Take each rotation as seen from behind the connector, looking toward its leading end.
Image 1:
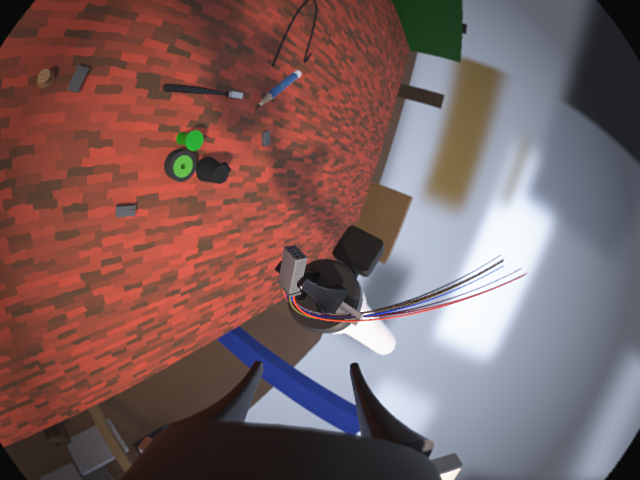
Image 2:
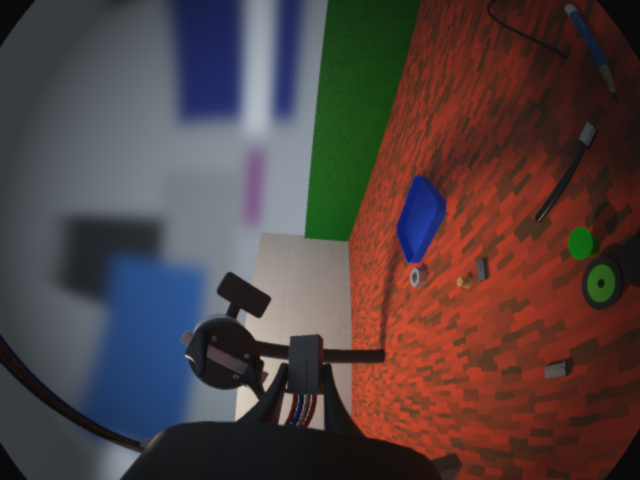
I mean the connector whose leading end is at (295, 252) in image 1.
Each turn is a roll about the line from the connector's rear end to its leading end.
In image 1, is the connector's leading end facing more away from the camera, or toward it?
Toward
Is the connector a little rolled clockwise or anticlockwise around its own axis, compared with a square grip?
Anticlockwise
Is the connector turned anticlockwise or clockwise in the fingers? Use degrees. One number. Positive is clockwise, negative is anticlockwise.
-16.2
